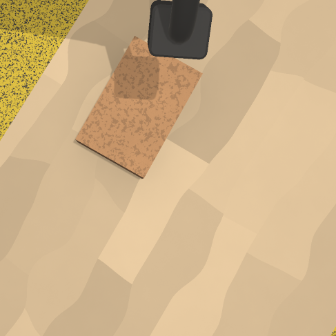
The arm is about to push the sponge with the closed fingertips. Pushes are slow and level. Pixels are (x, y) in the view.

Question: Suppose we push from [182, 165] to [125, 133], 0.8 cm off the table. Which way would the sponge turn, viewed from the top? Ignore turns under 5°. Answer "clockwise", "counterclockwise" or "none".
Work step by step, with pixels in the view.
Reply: In the view, it goes mostly left.
The center of mass is at [138, 108].
The push's line passes below the center of mass.
Pushing left, below the center of mass, turns it clockwise.
Answer: clockwise
